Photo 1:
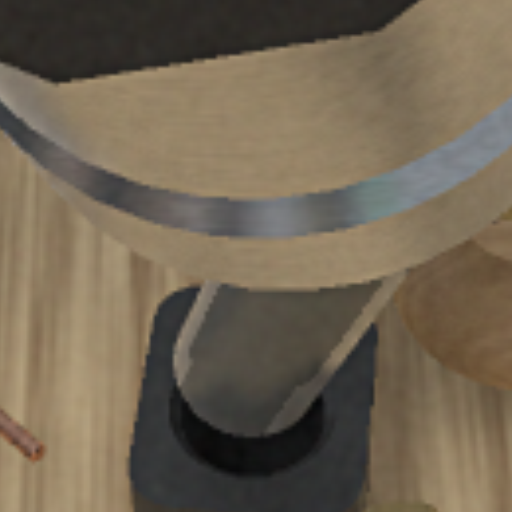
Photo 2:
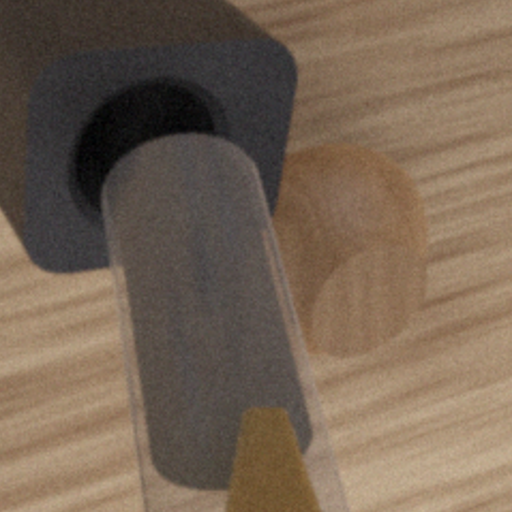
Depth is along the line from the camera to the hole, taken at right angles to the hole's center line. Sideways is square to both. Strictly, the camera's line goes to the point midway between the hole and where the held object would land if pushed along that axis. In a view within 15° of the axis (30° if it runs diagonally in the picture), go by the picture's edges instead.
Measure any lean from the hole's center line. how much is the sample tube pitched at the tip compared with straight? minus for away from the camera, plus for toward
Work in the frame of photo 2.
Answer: +2.1°

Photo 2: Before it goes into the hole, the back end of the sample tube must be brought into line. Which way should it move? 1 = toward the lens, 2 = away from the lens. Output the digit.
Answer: 1

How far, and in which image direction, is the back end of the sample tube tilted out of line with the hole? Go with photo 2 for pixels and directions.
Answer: 20.2° to the left

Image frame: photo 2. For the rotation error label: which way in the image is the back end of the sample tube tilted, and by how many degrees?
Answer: Left, 20.2°

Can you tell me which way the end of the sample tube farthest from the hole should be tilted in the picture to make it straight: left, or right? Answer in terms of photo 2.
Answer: Right

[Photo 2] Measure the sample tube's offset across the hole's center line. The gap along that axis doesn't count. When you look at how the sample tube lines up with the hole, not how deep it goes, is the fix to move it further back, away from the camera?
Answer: Yes

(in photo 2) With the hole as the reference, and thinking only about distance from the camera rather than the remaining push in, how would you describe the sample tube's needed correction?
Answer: Further from the camera

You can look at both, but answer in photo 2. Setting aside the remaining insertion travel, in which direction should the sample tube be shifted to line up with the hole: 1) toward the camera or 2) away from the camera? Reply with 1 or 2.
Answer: 2
